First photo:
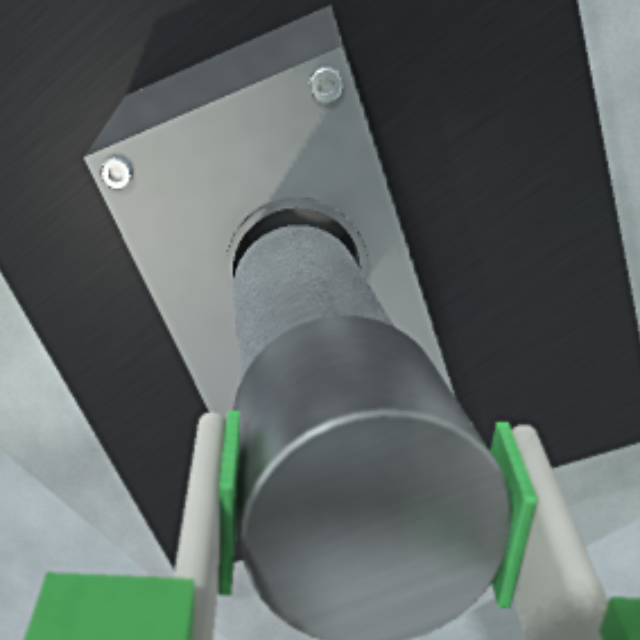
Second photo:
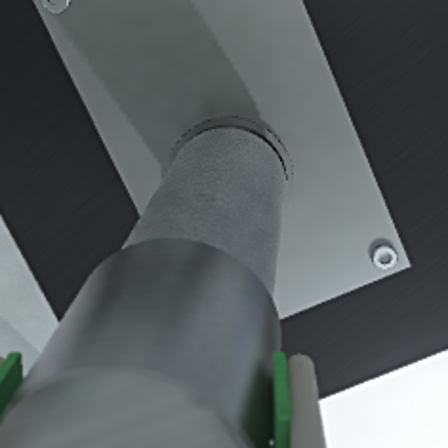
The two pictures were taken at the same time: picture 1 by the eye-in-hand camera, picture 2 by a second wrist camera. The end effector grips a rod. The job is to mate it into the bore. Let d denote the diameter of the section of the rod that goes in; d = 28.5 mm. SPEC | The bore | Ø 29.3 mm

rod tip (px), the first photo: [296, 290]
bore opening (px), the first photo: [296, 271]
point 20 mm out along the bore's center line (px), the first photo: [296, 307]
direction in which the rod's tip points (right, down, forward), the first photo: [-0.05, -0.46, 0.89]
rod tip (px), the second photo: [228, 184]
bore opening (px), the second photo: [229, 182]
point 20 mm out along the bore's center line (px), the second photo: [226, 199]
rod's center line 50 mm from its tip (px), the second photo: [197, 274]
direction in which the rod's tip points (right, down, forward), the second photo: [0.08, -0.38, 0.92]
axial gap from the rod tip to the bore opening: 0.0083 m
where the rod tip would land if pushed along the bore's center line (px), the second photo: [229, 177]
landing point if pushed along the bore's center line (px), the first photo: [296, 276]
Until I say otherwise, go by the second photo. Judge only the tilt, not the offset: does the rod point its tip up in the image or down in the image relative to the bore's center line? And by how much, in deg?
up, 7 degrees
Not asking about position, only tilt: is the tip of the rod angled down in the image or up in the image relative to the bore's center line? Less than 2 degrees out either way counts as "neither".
up
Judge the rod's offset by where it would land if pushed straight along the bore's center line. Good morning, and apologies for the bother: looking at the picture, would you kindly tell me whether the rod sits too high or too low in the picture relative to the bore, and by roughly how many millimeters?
Too high, by 1.1 mm
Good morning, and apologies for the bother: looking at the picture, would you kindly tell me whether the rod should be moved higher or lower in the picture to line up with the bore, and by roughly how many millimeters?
Lower, by 1.1 mm
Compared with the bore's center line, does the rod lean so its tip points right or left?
right
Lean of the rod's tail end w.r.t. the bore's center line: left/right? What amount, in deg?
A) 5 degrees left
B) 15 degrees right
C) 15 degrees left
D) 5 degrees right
A
